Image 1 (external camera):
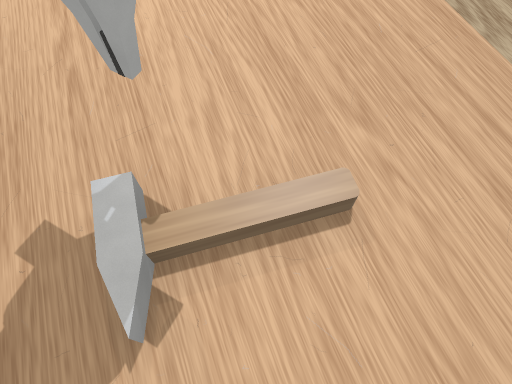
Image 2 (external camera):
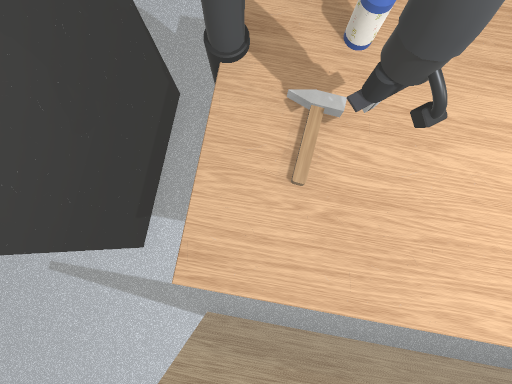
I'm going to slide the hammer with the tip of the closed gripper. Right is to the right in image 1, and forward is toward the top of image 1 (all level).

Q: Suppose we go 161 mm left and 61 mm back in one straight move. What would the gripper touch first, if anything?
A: The bottle
